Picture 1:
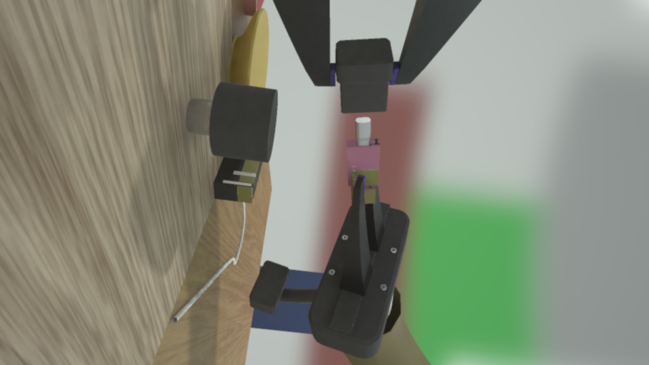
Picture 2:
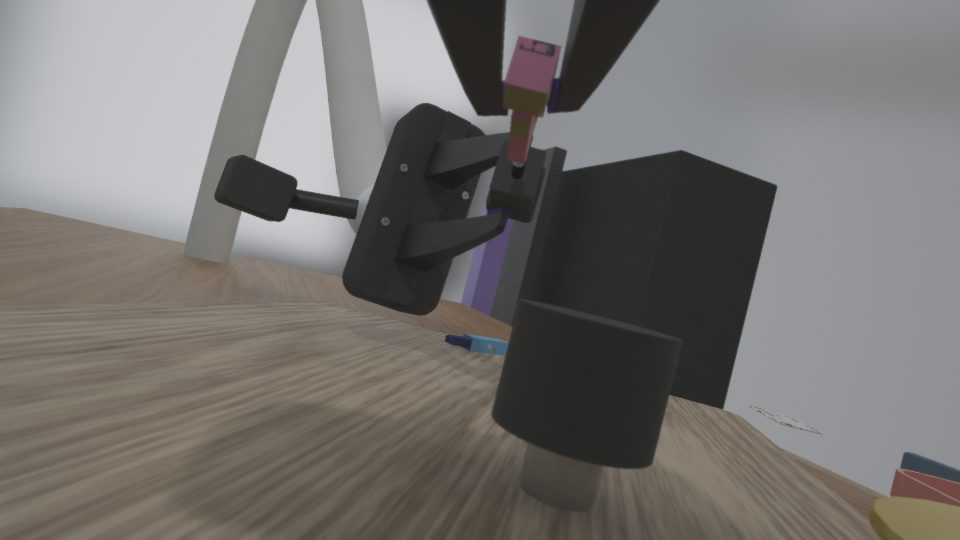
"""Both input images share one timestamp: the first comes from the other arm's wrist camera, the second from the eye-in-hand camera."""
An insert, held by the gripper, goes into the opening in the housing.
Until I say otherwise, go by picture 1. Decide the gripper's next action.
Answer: It's lined up and straight, so push it straight in.
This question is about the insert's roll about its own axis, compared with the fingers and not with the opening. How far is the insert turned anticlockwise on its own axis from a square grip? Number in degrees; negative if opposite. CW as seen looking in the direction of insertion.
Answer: -18.6
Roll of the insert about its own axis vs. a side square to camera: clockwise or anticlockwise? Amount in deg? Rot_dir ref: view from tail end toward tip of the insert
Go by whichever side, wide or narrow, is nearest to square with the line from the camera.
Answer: clockwise, 2.9 degrees
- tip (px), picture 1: [363, 120]
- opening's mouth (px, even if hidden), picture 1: [363, 101]
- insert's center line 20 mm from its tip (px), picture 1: [363, 147]
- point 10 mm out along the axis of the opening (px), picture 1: [363, 117]
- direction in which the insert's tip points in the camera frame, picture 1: [-0.08, -0.67, -0.74]
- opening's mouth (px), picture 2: [518, 169]
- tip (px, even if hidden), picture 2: [520, 157]
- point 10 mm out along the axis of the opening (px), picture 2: [519, 159]
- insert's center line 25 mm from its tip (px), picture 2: [524, 127]
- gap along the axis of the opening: 11.7 mm
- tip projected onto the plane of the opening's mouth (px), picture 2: [518, 169]
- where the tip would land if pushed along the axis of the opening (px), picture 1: [363, 101]
